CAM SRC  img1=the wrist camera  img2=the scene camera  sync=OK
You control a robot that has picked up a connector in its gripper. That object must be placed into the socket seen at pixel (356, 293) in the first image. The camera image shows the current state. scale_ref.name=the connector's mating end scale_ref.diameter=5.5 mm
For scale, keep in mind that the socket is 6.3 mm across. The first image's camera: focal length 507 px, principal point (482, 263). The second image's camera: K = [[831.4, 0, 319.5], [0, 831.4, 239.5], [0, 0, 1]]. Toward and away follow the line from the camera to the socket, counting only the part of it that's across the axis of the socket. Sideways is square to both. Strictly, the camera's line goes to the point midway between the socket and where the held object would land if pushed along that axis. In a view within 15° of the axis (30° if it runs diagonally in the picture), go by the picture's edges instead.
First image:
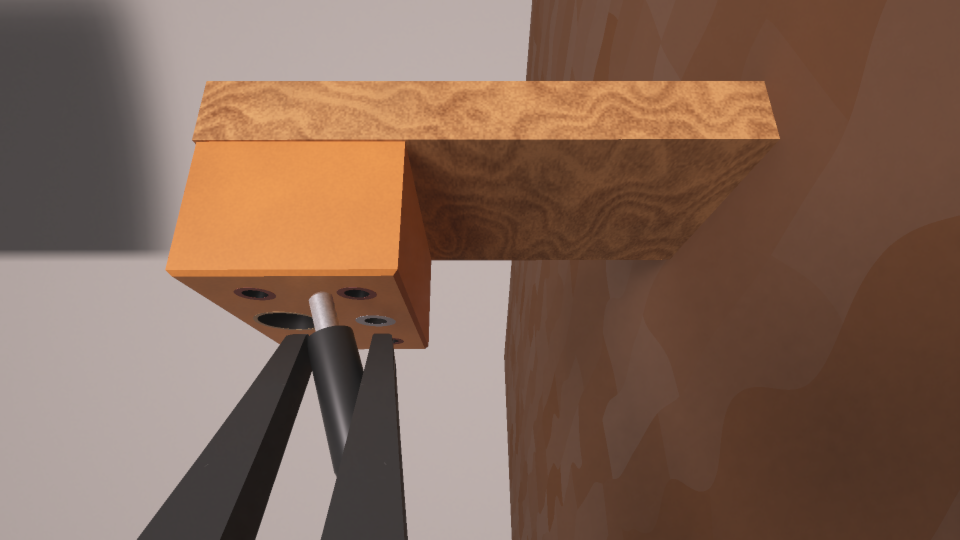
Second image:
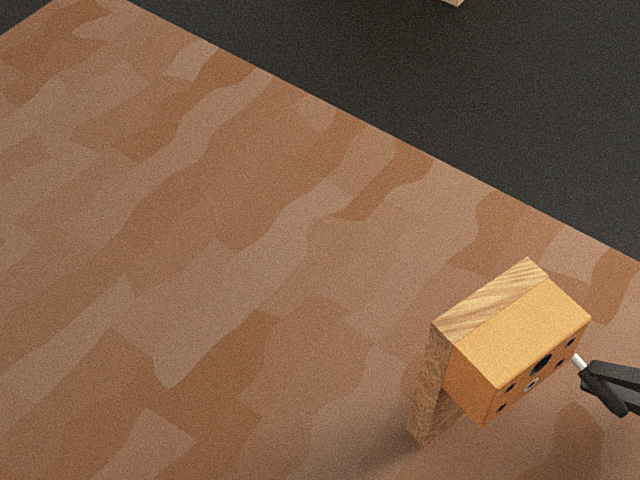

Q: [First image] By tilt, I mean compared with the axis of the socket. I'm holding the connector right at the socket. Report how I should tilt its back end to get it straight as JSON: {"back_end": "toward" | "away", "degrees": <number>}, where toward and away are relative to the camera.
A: {"back_end": "away", "degrees": 12}
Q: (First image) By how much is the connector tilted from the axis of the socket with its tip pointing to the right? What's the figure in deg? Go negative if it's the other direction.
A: -17
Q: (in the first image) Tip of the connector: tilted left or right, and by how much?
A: Left by 17°
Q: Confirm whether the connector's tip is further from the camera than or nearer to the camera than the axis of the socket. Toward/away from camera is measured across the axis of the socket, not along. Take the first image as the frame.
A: nearer
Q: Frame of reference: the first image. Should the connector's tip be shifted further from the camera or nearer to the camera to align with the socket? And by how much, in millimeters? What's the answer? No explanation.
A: further, 3.4 mm
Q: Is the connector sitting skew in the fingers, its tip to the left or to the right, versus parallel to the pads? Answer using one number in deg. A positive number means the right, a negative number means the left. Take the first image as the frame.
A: -20
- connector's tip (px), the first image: (320, 295)
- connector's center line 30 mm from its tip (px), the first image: (349, 416)
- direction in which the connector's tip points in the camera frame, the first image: [-0.35, -0.82, 0.45]
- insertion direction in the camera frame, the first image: [-0.01, -0.93, 0.38]
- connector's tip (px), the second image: (571, 355)
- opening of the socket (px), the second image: (559, 363)
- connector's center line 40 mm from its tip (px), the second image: (616, 405)
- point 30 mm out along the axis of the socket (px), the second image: (596, 398)
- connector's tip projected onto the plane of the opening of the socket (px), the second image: (568, 352)
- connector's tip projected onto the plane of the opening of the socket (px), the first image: (321, 286)
